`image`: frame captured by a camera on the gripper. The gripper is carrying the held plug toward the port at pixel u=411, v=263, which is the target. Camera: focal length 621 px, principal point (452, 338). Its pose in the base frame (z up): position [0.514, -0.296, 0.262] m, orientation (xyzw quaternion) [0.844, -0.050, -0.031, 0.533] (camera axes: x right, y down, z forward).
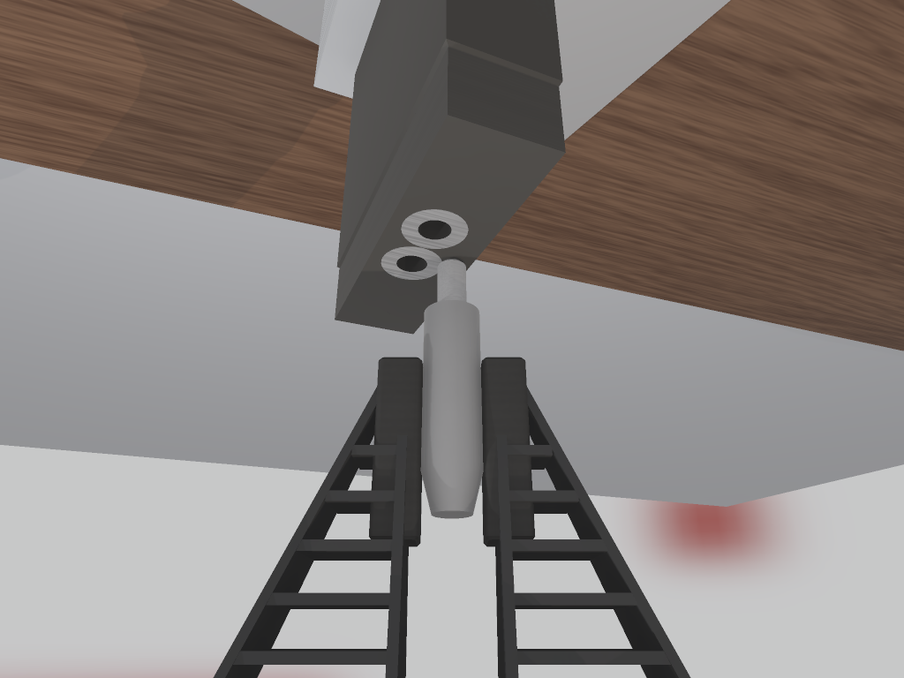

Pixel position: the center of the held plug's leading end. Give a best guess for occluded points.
(451, 264)
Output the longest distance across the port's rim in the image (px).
31 px
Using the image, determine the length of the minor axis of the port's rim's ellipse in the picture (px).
16 px
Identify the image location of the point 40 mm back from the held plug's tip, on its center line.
(452, 468)
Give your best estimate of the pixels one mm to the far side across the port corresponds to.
2.8
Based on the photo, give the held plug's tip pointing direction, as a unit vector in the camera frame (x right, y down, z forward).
[0.00, -0.90, 0.45]
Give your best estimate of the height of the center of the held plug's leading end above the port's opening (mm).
0.2 mm
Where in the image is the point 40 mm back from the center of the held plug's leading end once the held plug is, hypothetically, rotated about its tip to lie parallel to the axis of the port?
(451, 469)
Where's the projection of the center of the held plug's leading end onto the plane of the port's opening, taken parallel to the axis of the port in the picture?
(451, 263)
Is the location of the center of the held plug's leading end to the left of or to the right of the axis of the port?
Right
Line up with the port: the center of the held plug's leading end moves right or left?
Left
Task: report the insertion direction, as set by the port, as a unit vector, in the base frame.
[0.00, 0.00, -1.00]
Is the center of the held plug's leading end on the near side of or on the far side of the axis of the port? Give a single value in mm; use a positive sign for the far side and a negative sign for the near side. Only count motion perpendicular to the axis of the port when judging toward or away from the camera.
-0.5
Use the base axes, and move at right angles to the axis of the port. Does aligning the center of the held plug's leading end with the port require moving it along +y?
Yes
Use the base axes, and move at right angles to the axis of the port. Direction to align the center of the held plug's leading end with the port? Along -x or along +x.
-x
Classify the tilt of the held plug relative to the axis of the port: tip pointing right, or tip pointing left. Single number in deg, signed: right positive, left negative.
0
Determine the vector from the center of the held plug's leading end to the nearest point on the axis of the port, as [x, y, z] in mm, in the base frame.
[-7.7, 0.7, 0.0]
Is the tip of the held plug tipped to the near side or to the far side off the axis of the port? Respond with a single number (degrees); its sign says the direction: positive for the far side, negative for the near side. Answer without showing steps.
+1
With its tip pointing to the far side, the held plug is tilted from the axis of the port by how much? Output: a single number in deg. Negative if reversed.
+1
